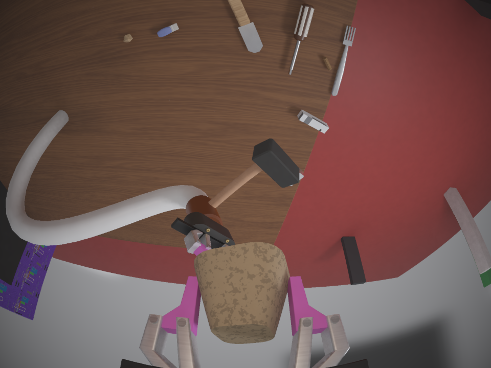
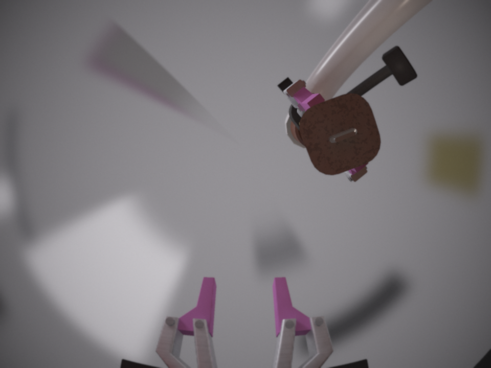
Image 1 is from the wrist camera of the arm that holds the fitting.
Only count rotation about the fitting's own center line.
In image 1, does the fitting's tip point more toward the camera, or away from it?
away
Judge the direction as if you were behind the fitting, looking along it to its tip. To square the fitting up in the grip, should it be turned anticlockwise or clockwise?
clockwise
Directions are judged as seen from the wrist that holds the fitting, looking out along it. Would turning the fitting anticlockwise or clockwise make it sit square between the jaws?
clockwise
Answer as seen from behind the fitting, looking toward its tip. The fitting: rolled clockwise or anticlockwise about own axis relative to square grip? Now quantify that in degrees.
16° anticlockwise
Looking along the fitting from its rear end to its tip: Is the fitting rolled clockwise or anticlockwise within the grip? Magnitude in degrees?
16° anticlockwise
